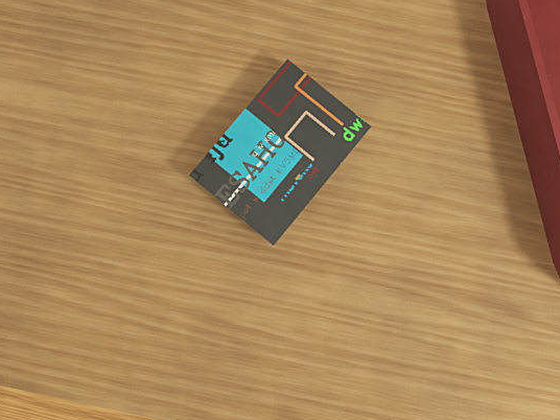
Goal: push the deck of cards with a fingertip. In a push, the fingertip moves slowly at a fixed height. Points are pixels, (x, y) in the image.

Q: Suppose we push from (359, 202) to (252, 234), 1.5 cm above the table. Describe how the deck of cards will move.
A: It slides, and turns clockwise by about 25° (seen from above).

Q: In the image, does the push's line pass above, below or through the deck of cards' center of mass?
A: Below it

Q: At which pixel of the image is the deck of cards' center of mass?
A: (281, 152)

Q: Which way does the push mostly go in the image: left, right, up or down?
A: left
